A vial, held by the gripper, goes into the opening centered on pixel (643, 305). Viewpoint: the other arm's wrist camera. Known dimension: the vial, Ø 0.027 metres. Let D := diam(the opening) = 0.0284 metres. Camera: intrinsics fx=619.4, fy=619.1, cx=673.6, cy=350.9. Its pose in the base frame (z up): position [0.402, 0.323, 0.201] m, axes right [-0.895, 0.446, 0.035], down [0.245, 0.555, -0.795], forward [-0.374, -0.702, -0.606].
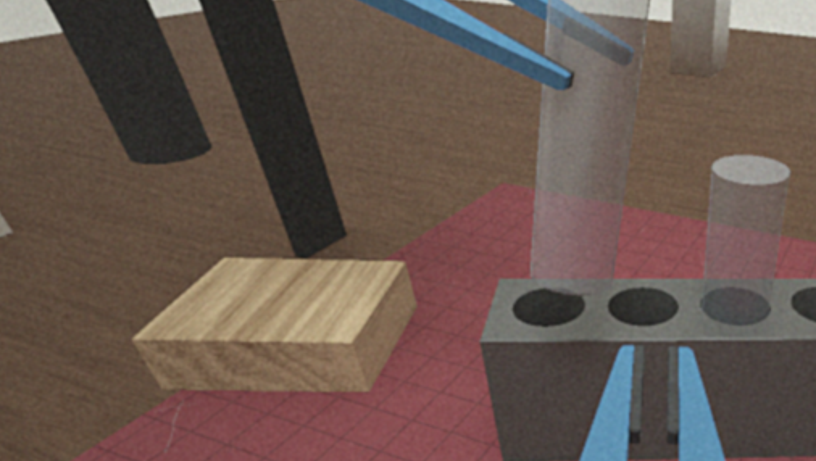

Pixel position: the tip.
[571, 280]
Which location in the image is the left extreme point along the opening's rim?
[607, 306]
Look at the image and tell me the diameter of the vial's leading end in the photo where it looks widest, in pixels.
74
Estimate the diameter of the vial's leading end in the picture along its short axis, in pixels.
28
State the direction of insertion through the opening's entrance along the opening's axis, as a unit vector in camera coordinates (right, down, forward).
[-0.04, 0.79, 0.61]
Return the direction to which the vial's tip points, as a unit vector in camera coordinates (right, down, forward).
[-0.17, 0.87, 0.47]
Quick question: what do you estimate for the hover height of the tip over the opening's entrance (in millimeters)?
29
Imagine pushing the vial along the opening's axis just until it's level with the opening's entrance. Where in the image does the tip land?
[576, 349]
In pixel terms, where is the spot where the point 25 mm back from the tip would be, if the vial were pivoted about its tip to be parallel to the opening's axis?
[566, 209]
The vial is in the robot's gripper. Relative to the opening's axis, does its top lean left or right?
right
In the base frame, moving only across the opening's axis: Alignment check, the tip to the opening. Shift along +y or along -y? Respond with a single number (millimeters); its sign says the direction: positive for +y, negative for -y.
-17
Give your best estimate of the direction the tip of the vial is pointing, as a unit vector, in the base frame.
[0.19, 0.08, -0.98]
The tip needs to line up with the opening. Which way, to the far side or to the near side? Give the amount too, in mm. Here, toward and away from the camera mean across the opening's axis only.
28 mm to the far side
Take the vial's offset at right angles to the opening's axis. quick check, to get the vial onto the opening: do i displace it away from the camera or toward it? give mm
away from the camera, 28 mm
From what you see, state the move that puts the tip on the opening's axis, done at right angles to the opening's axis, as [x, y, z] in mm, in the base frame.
[-33.7, -16.7, 0.0]
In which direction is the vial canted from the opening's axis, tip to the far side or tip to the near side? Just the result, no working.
near side
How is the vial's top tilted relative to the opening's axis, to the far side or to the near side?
far side
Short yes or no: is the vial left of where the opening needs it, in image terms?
Yes
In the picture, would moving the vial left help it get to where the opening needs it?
No
